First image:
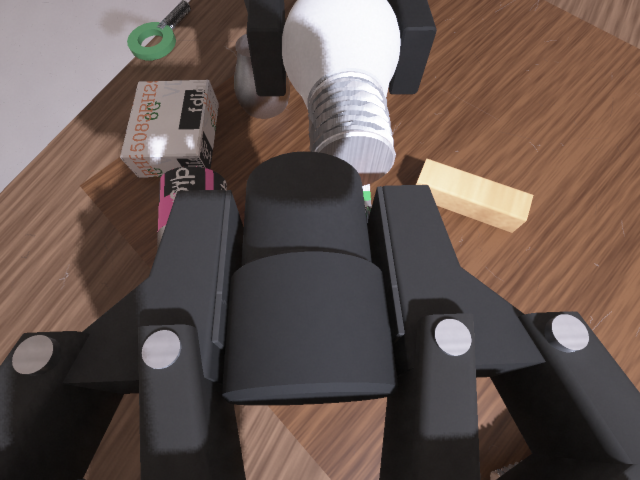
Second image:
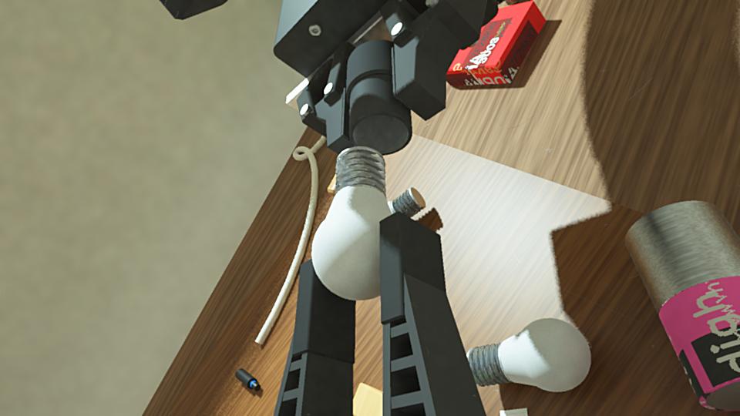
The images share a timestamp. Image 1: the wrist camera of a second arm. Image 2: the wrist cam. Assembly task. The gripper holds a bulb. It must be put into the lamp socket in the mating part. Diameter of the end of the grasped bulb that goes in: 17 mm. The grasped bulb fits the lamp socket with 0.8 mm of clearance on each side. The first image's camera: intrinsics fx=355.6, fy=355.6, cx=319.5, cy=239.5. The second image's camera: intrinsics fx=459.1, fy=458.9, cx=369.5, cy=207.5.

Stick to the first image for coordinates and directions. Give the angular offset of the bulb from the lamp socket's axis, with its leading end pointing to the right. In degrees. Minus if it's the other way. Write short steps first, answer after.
Leading end at (353, 164)
30 mm back along its center line: (342, 63)
If it were straight, that would be at (342, 63)
The difference has a component of 0.0 px to the left
At about 4.29 px/mm, that's 0.0 / 4.29 = 0.0 mm
Its back end leans asin(0.0 / 30) = 0° that way
Answer: 0
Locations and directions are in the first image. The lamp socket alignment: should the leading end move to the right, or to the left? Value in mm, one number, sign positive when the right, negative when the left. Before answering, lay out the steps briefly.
Leading end at (353, 164), lamp socket at (304, 188)
Gap along the axis ≈ 5.6 mm
Pushed straight in, it lands at (355, 187)
Its miss has a component of 51.2 px to the right
Scale that way ≈ 5.35 px/mm
Offset = 51.2 / 5.35 = 9.6 mm
Answer: -9.6
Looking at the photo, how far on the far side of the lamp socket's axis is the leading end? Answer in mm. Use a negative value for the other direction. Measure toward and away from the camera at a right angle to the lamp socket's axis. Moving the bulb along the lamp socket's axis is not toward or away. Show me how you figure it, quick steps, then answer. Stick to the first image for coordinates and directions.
The first image: leading end at (353, 164), lamp socket at (304, 188)
The second image: leading end at (360, 161), lamp socket at (380, 135)
Let g be the gap along the axis, d the offset away from the first image's camera, and s the offset to the right in the first image
s ≈ 9.6 mm
In the first image it looks 4.5 mm out along the axis: 0.81 g - 0.58 d + 0.05 s = 4.5
In the second image it looks 8.6 mm out along the axis: 0.72 g + 0.54 d + 0.43 s = 8.6
Solving: g = 5.6 mm, d = 0.9 mm
Answer: 0.9
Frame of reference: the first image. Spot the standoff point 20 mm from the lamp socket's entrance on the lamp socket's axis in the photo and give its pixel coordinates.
(302, 112)
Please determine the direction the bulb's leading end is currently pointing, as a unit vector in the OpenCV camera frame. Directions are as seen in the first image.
[0.04, 0.88, -0.46]
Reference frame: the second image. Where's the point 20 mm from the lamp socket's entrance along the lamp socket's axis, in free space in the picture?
(381, 182)
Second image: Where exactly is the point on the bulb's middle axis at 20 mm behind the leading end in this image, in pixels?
(360, 210)
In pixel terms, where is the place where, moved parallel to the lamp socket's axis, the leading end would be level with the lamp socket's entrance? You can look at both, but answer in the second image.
(361, 149)
